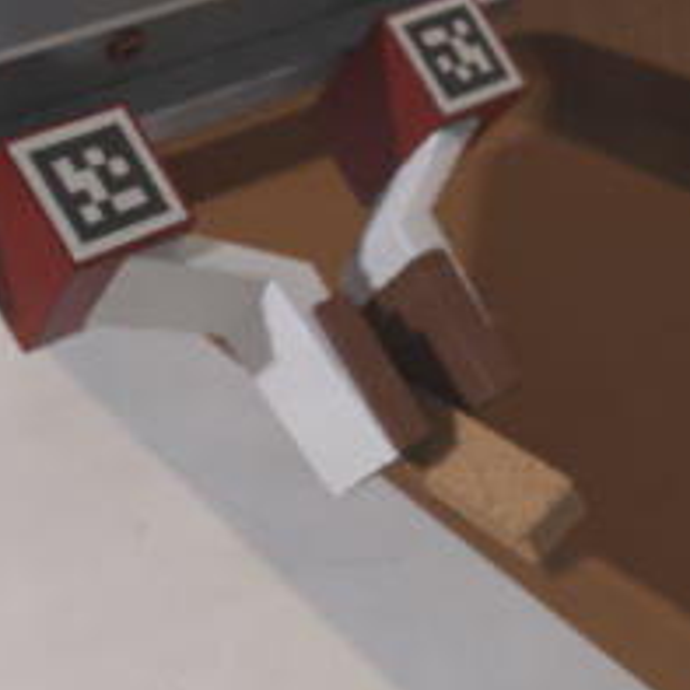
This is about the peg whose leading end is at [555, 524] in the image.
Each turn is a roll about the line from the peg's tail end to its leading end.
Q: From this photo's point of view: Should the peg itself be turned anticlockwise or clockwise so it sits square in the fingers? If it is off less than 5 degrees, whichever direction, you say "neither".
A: Clockwise
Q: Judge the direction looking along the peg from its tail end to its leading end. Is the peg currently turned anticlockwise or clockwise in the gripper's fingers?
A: Clockwise
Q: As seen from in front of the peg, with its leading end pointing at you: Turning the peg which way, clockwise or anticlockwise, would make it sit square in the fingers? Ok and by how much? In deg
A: Clockwise, 25 degrees
